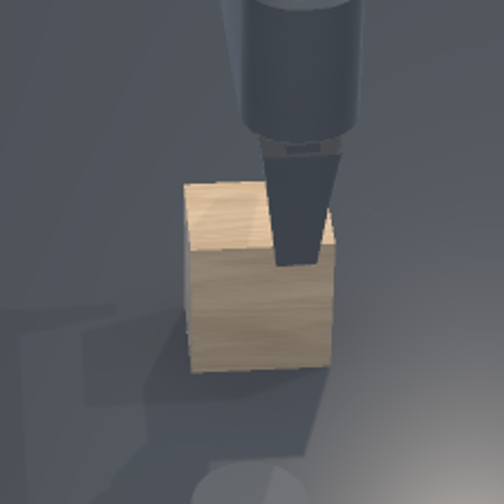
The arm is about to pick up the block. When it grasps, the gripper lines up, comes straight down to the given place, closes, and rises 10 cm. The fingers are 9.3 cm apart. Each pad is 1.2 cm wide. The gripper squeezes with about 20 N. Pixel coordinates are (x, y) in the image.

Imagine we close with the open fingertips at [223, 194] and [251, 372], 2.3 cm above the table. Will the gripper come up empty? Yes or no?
No
